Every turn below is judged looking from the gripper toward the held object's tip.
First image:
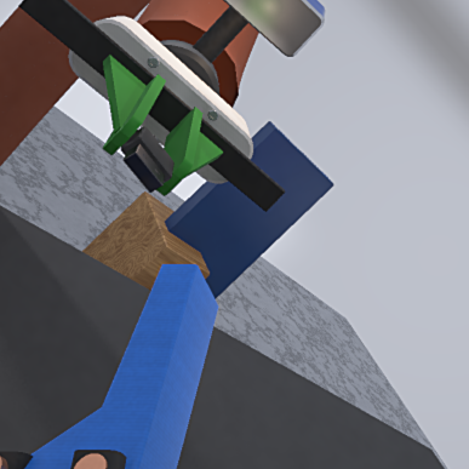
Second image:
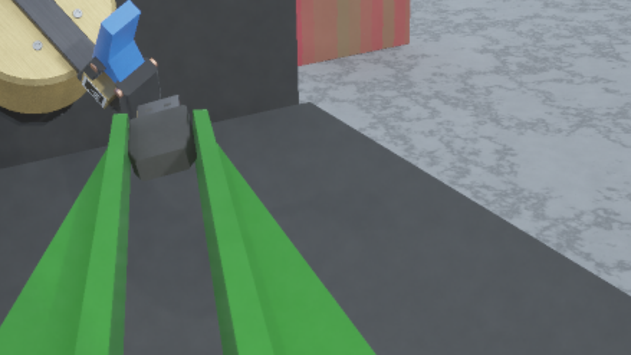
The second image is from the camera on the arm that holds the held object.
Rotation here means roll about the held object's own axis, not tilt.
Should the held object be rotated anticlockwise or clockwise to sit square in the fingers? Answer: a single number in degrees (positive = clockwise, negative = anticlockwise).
14
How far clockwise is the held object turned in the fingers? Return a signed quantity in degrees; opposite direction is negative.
-14
